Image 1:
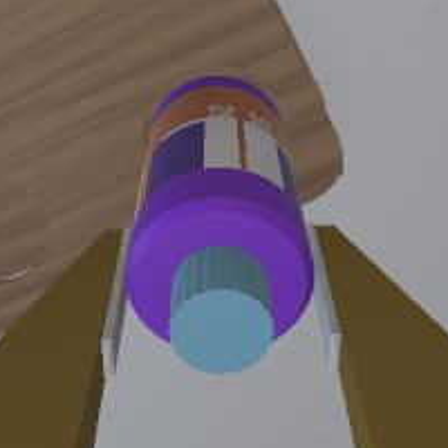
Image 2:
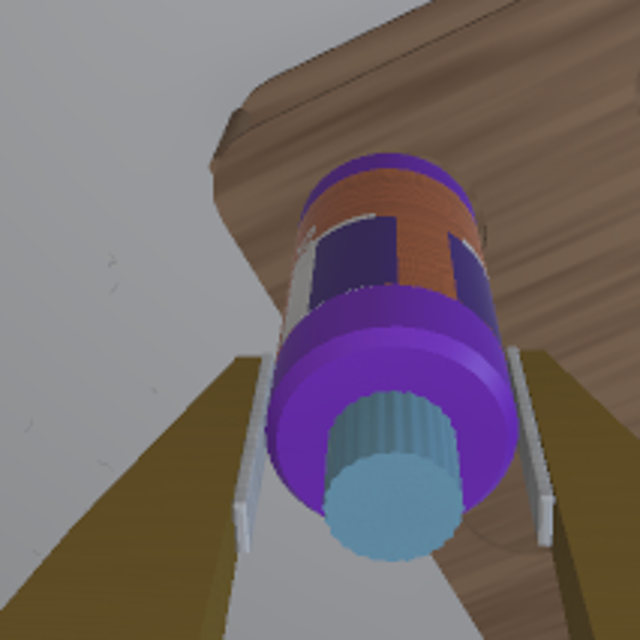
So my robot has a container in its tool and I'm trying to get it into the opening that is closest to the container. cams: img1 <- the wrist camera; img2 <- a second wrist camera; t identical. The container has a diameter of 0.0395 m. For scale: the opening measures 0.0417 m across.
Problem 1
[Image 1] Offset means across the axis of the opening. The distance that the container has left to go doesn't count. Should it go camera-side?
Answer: Yes.

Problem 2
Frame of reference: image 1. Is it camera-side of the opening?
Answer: No.

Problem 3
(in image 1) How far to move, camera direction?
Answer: 1.9 mm toward the camera.

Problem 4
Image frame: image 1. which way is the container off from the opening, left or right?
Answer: right

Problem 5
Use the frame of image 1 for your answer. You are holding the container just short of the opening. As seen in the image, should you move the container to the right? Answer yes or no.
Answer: No

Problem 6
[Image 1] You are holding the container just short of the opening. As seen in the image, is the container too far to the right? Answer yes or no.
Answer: Yes
